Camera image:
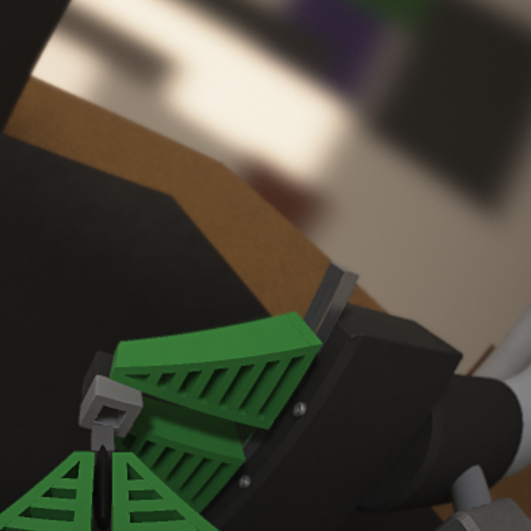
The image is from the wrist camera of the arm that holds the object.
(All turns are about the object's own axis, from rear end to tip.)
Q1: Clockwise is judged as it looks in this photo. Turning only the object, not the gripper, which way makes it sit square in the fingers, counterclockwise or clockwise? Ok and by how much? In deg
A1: 0 deg
